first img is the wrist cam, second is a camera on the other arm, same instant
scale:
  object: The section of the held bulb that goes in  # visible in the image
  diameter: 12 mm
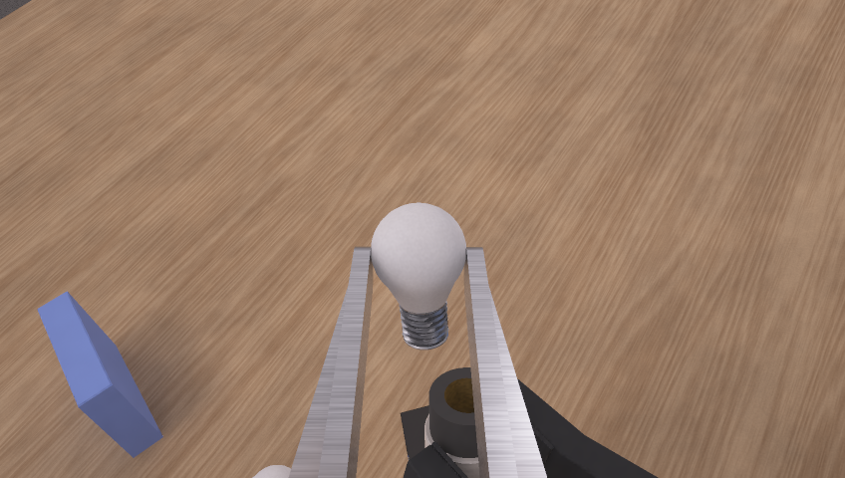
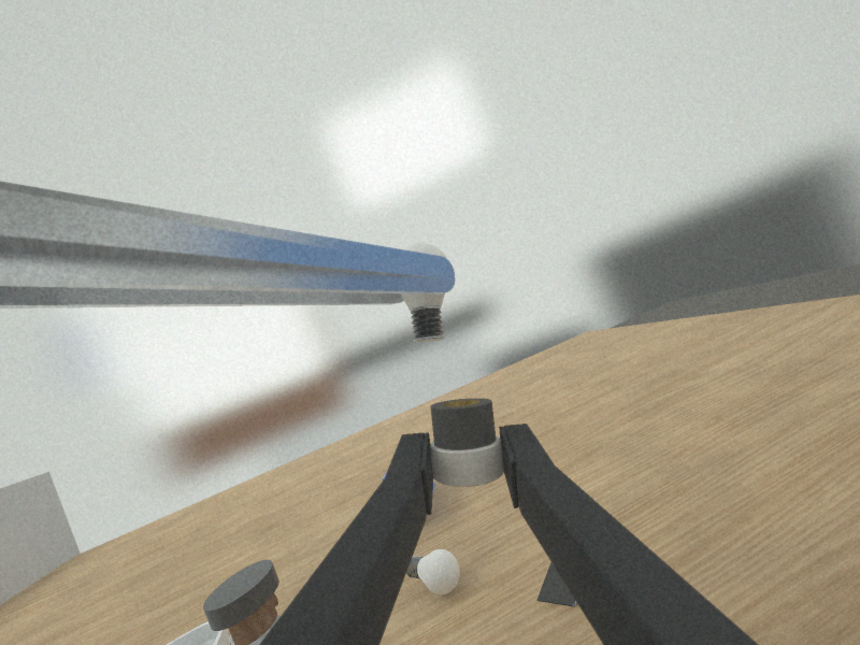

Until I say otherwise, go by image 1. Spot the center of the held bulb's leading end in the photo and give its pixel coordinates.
[425, 335]

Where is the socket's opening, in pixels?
[467, 395]

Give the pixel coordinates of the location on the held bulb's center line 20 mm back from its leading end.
[420, 271]

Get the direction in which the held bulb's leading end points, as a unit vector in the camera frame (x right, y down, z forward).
[0.07, 0.85, 0.53]

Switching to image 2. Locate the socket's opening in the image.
[460, 403]

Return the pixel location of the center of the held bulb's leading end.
[429, 340]

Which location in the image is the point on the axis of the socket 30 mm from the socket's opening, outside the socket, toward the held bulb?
[451, 318]

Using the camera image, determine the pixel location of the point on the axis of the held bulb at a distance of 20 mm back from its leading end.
[423, 287]

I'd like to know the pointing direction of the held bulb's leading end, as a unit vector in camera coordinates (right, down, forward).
[0.11, 0.99, -0.11]

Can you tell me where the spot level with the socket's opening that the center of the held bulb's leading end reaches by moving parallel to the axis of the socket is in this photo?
[435, 403]

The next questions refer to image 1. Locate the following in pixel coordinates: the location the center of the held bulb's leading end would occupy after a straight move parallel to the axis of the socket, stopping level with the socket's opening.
[427, 400]

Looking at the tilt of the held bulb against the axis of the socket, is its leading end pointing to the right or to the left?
Right

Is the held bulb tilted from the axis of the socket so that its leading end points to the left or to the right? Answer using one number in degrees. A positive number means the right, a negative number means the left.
2.6

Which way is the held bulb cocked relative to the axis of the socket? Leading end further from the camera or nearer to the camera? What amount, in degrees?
1.3° nearer

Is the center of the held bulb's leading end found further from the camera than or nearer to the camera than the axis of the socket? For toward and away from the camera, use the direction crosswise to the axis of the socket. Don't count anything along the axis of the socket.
Nearer

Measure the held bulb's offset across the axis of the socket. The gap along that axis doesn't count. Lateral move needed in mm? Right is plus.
11 mm

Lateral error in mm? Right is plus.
-11 mm

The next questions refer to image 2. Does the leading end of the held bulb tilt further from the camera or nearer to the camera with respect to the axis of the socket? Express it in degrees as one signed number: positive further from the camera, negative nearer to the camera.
-2.8

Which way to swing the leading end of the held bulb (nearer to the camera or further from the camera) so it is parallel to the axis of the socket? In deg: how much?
2.8° further
